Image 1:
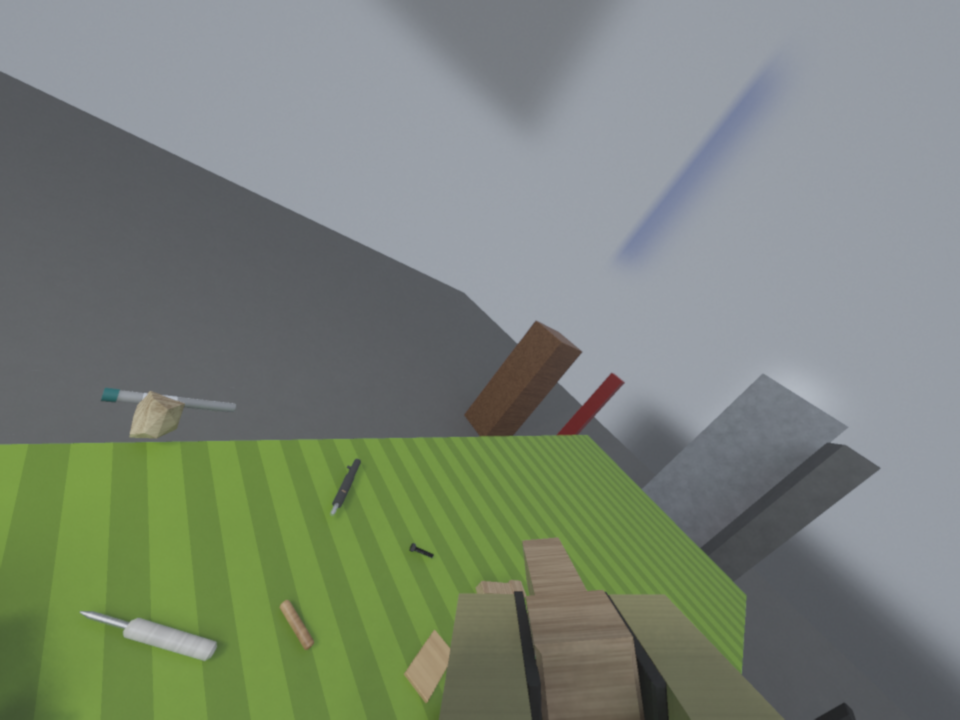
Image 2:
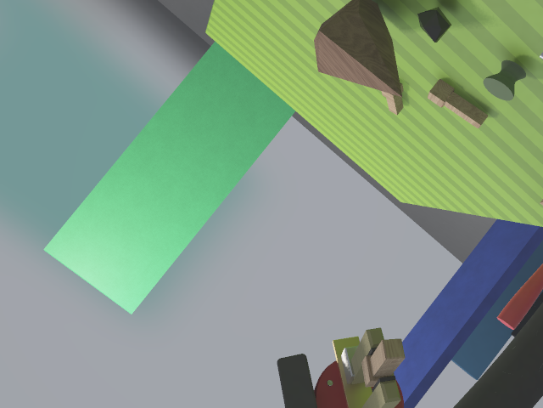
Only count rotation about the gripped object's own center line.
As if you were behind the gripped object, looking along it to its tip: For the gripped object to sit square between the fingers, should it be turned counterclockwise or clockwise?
clockwise

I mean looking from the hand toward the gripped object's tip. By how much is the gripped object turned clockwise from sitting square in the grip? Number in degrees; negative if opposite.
-5

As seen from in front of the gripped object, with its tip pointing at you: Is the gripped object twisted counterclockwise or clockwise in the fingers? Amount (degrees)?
5° clockwise

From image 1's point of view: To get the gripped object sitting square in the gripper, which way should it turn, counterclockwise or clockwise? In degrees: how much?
5° clockwise
